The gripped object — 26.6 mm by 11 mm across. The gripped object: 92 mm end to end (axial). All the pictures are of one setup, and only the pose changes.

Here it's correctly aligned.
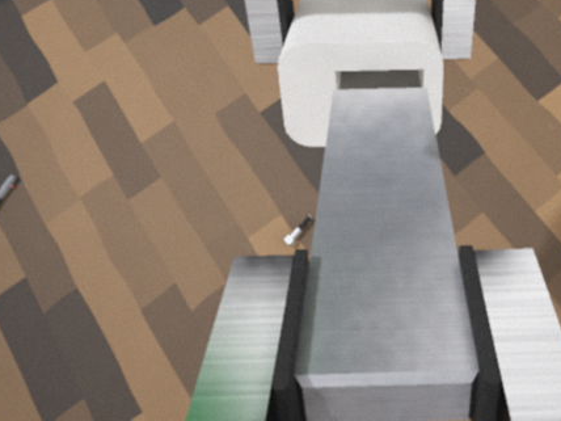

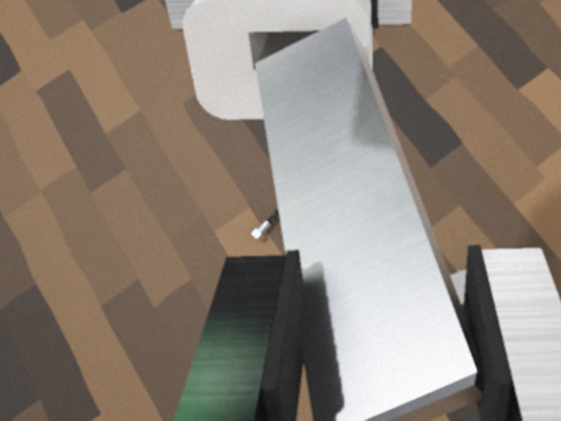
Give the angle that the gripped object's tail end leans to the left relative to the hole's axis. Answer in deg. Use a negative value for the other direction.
-18
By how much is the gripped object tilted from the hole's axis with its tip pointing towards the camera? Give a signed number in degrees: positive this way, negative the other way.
+11
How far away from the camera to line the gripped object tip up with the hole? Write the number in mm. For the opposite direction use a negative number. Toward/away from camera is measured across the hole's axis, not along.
+2
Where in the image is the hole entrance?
(300, 50)

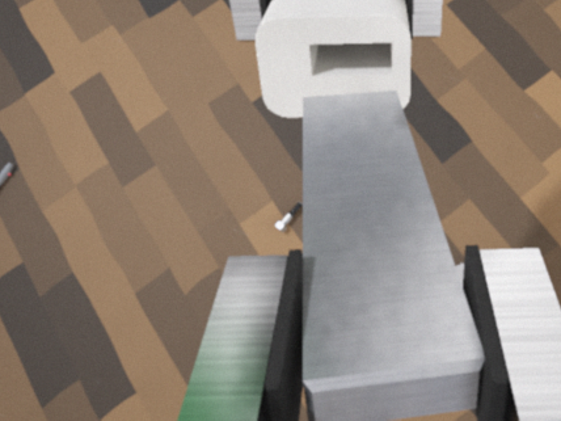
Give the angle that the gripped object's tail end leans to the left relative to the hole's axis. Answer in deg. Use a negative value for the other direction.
-6
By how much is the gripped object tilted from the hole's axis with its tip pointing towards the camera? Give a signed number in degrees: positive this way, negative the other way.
-2
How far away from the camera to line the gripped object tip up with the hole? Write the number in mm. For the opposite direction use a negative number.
-4
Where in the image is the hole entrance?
(351, 59)

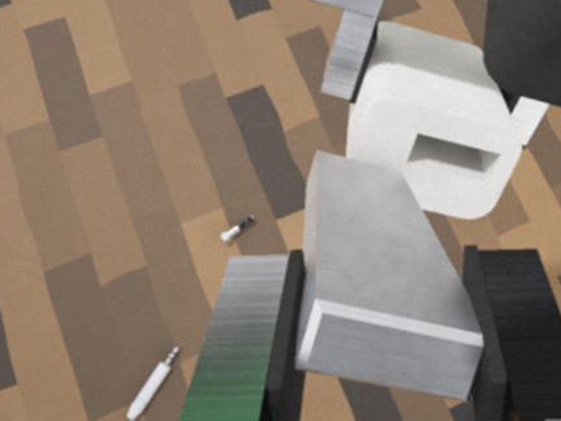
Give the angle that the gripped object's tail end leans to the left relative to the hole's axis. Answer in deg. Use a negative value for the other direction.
-7
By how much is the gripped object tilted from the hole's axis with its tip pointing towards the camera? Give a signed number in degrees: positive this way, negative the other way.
-19
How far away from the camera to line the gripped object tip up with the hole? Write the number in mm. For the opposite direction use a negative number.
-2
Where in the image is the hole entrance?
(453, 158)

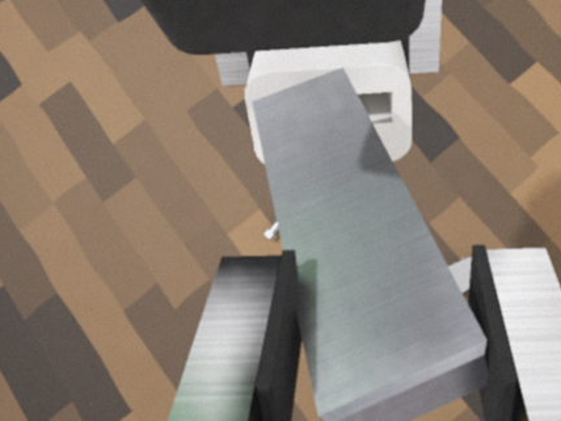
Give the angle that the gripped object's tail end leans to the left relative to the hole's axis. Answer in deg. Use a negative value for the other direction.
-13
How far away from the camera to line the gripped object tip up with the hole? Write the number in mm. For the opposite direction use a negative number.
+10
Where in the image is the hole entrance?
(349, 110)

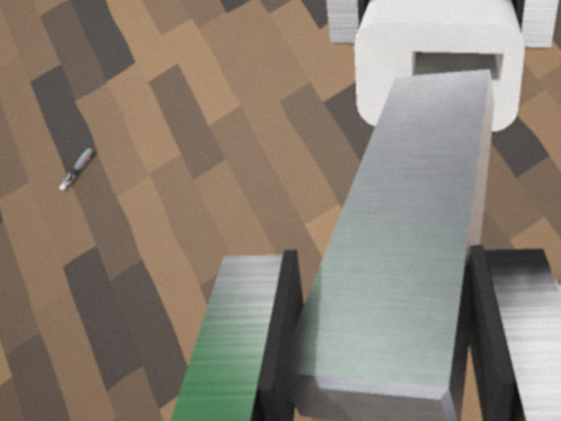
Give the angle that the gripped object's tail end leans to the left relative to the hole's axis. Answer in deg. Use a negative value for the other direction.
+7
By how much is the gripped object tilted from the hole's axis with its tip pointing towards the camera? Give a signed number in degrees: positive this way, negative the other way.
+5
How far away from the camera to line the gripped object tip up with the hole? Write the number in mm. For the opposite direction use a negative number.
0
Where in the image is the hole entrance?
(456, 69)

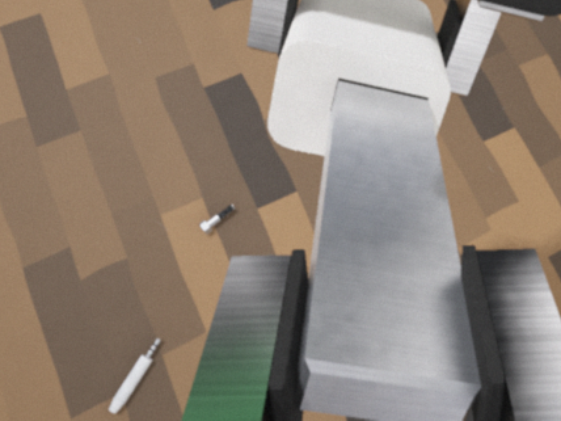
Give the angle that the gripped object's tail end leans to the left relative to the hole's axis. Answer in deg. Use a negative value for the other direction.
0
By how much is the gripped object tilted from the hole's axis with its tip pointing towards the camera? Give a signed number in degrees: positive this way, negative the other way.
0
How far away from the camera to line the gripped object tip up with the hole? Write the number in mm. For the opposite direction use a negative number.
0
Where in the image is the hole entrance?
(379, 104)

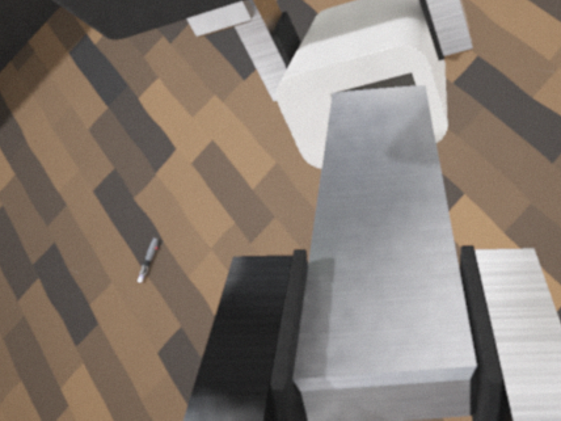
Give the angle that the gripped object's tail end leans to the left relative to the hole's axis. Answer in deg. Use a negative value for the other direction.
-5
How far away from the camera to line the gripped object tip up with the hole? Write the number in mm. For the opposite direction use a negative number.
+5
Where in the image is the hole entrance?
(375, 98)
